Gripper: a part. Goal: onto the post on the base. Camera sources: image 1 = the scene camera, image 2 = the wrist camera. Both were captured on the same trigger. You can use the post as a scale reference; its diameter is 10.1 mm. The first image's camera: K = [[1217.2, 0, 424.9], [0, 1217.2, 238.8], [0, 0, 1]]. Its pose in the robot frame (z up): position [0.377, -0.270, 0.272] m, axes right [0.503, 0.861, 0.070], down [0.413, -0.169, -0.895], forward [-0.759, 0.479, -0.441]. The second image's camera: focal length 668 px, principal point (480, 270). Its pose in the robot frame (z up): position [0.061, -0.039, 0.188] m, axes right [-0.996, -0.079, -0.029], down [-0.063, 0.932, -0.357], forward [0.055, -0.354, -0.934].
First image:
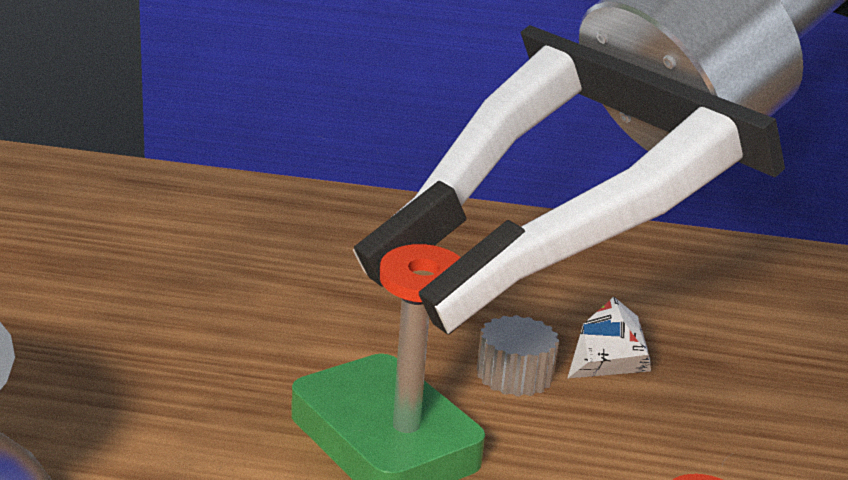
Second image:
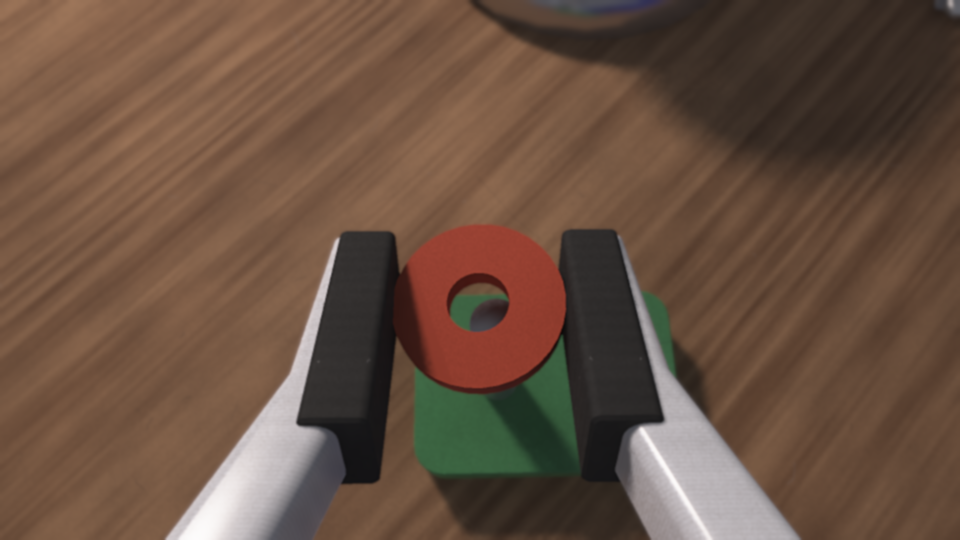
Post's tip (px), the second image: (496, 323)
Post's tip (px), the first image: (416, 297)
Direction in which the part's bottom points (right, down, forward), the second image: [0.09, 0.40, 0.91]
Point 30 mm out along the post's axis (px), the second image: (495, 266)
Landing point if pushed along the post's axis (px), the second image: (481, 325)
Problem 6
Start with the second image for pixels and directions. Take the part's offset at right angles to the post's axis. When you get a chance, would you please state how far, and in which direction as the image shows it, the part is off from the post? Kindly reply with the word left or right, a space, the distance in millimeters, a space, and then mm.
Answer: left 2.7 mm
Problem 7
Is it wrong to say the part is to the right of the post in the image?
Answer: Yes
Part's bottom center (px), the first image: (423, 278)
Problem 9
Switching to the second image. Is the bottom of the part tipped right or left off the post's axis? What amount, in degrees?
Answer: Right, 3°
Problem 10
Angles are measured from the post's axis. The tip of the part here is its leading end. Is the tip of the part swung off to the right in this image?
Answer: Yes.
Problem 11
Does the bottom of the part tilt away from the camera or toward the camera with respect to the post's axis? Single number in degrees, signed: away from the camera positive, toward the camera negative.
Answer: -3
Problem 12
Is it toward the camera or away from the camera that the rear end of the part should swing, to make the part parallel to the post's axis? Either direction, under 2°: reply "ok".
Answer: Toward
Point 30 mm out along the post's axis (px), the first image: (422, 219)
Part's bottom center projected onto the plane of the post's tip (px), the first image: (421, 301)
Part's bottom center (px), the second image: (480, 311)
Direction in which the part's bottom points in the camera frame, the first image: [-0.07, 0.86, 0.51]
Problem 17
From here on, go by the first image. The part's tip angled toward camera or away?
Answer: away
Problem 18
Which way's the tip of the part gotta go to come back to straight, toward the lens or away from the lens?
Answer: Toward
